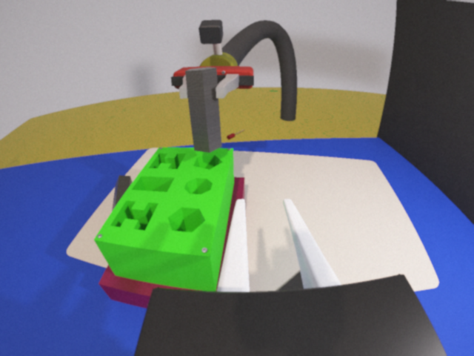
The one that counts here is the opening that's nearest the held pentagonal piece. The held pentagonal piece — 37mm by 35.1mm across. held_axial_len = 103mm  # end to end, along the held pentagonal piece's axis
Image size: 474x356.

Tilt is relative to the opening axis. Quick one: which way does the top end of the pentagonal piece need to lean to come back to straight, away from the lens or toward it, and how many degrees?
Toward the lens, 2°
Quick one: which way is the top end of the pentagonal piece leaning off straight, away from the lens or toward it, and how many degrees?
Away from the lens, 2°
